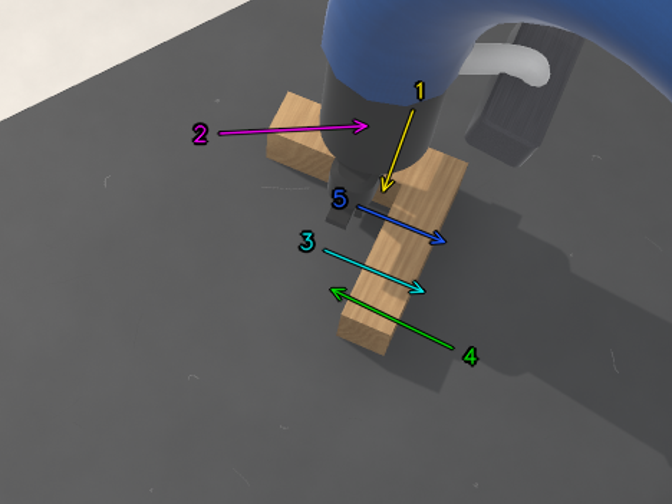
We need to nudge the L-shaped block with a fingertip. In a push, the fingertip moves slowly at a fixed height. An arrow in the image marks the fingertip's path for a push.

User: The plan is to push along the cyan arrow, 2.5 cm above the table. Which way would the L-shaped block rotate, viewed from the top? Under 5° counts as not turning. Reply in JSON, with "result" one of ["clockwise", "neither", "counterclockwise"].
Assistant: {"result": "counterclockwise"}
